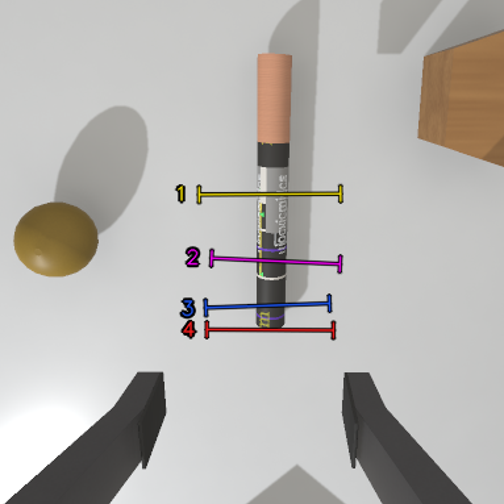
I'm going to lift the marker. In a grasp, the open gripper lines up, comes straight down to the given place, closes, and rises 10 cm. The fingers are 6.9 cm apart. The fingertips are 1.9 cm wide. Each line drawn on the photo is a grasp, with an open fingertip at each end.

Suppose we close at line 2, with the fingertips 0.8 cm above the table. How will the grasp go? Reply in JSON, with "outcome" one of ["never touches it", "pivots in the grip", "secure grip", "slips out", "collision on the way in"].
{"outcome": "secure grip"}
